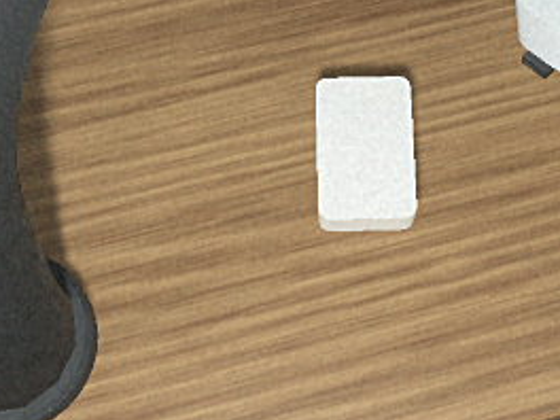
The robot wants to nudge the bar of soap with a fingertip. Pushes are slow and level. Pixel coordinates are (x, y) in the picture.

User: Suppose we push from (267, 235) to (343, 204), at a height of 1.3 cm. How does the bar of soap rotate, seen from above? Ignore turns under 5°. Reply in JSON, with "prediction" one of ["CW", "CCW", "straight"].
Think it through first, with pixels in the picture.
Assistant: In the picture, it goes mostly right.
The center of mass is at (364, 153).
The push's line passes below the center of mass.
Pushing right, below the center of mass, turns it counterclockwise.
Answer: {"prediction": "CCW"}
